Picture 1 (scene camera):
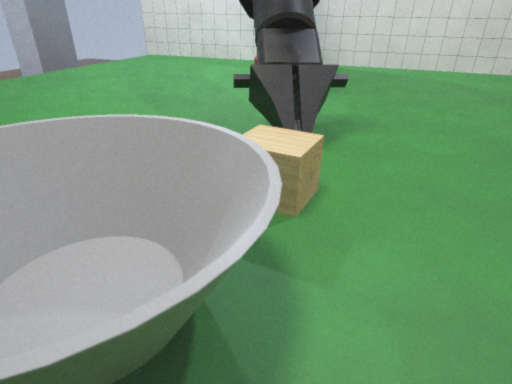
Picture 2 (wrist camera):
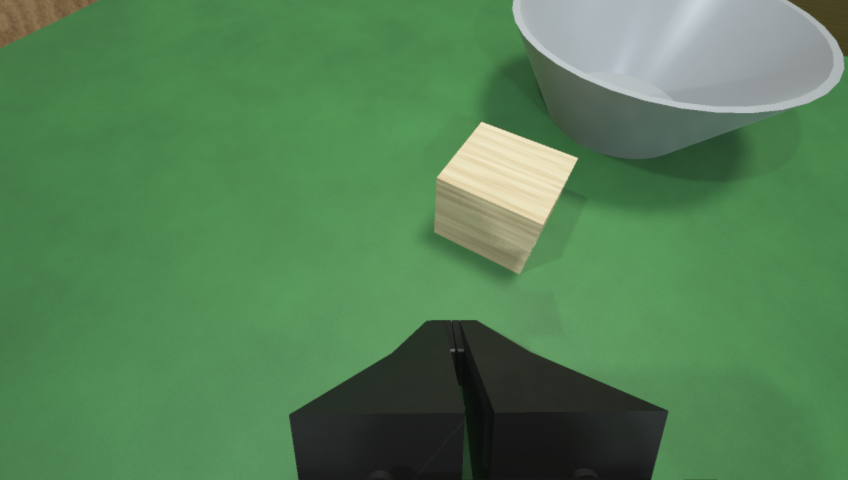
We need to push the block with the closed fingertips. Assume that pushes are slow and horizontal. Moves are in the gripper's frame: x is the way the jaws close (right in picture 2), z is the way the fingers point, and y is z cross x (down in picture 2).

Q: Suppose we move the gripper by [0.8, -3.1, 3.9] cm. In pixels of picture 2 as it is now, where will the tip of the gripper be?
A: [463, 218]

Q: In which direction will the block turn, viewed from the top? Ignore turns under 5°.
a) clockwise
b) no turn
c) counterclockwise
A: a
